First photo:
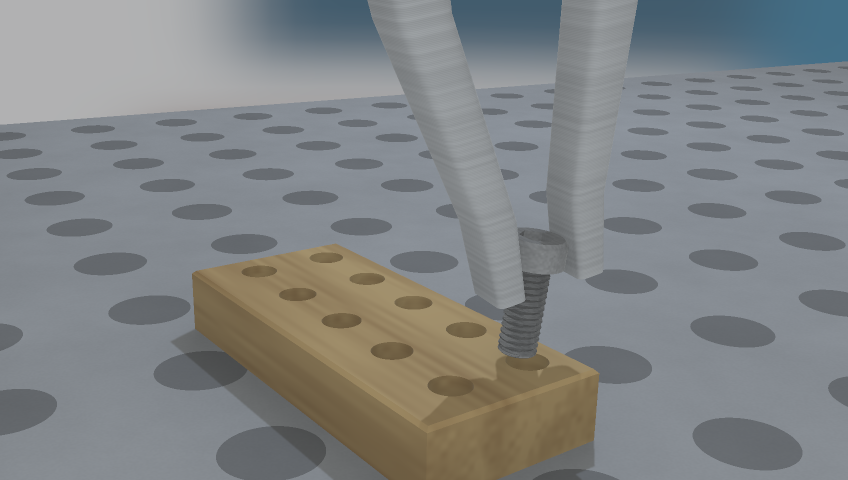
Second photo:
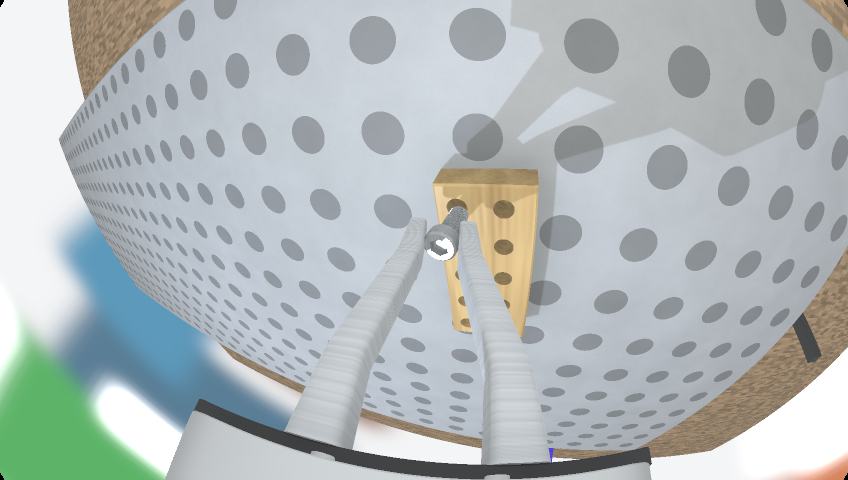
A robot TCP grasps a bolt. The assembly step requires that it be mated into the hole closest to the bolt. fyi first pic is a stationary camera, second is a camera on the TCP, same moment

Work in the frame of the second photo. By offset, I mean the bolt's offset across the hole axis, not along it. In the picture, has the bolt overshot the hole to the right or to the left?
It has overshot to the right.
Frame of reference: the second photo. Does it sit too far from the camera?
Yes.
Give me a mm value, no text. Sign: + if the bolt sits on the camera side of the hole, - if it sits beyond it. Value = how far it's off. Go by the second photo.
-1.3
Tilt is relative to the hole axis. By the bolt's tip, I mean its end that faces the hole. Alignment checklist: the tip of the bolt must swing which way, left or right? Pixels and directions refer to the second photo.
left
